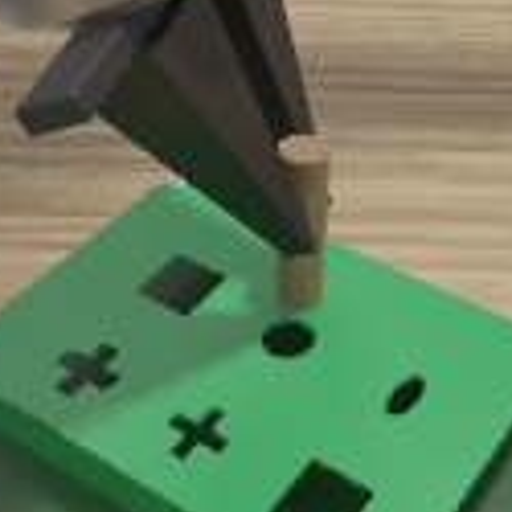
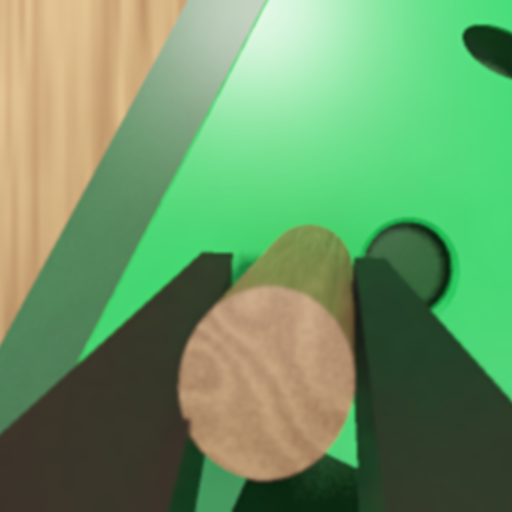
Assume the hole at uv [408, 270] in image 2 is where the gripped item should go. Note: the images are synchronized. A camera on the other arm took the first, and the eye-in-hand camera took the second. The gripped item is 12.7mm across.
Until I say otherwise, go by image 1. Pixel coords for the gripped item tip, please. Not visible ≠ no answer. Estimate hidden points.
(299, 294)

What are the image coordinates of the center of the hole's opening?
(287, 336)

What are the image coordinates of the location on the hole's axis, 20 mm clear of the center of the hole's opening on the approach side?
(283, 281)

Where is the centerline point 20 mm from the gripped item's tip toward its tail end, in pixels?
(301, 236)

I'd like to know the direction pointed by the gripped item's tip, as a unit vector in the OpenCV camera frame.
[-0.08, 0.79, 0.61]

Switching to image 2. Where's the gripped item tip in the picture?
(308, 270)

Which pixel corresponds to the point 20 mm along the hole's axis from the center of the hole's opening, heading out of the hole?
(436, 312)

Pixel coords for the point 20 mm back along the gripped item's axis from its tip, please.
(297, 300)

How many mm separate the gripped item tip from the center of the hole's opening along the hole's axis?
0.8 mm

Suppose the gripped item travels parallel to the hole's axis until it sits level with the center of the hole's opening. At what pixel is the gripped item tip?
(308, 269)

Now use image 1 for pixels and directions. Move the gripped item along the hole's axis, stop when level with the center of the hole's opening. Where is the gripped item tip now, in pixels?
(299, 296)

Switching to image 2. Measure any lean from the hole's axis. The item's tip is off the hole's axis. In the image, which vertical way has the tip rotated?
Down

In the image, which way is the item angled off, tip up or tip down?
Tip down

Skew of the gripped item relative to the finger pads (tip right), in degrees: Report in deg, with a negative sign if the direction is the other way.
4

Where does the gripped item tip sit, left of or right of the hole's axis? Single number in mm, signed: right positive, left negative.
-14.7

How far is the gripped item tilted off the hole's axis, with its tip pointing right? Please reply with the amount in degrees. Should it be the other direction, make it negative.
4

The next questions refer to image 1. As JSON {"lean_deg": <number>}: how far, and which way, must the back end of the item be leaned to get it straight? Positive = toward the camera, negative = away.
{"lean_deg": 3}
